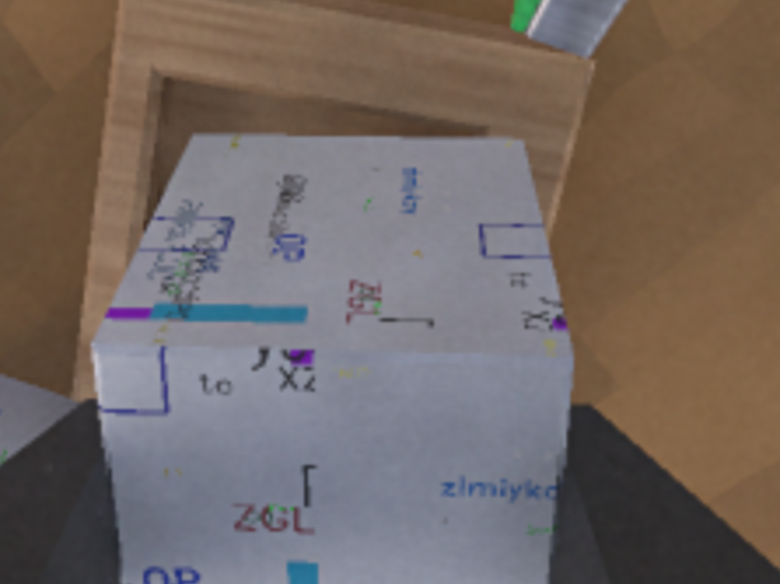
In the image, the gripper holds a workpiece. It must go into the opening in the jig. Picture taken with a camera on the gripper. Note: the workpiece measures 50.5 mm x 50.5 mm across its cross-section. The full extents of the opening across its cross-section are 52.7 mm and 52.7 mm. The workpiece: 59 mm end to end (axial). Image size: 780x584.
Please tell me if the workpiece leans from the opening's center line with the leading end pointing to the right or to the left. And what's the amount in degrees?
1.3 degrees right

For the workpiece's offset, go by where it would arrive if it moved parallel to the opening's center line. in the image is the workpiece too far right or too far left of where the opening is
too far right

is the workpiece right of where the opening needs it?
yes

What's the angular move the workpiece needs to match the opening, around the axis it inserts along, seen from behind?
10.6 degrees clockwise

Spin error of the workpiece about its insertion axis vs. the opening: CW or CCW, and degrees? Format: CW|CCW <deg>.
CCW 10.6

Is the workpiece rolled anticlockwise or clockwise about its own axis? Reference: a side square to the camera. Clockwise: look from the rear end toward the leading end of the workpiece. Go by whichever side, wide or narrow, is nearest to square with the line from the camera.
Anticlockwise

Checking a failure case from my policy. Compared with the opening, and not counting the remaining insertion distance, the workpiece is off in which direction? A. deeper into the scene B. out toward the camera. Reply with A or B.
B

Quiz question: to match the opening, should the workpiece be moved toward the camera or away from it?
Away from it

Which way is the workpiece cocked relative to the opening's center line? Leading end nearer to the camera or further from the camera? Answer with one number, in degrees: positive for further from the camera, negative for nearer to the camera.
-5.7

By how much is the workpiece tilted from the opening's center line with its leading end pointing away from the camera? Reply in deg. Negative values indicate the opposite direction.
-5.7
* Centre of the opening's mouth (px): (292, 252)
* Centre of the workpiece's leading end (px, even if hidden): (357, 277)
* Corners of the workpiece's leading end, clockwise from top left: (199, 136), (516, 141), (500, 405), (216, 397)
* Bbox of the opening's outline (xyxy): [123, 79, 474, 409]
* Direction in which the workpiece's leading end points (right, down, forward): [0.05, -0.40, 0.91]
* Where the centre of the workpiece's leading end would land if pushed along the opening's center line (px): (358, 250)
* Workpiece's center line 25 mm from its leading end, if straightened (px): (354, 351)
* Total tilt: 5.8 degrees
